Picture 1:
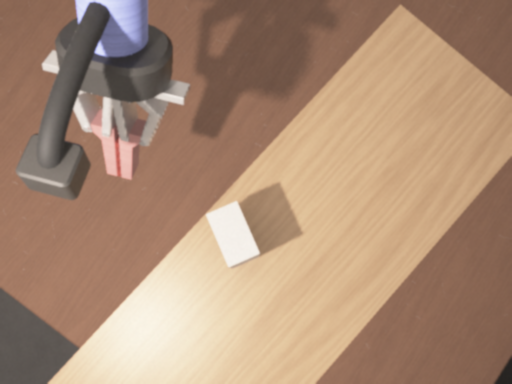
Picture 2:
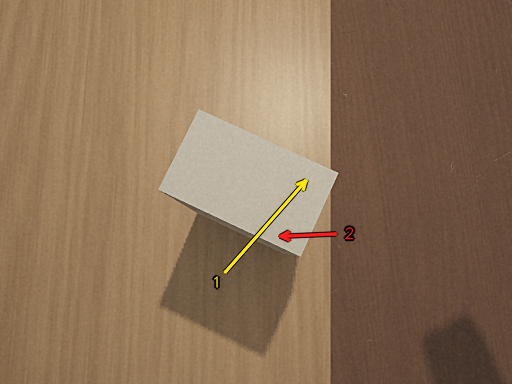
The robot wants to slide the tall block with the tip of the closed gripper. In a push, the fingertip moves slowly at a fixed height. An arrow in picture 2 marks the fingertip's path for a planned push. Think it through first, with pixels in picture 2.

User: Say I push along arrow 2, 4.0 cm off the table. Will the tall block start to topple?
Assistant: Center of mass: [250, 197]
Path: [335, 233] to [280, 236]
The push is 4.0 cm up, and the edge of the base is 2.7 cm past the center of mass.
Tipping takes table friction over about 0.7, and most tables have less.
Answer: No
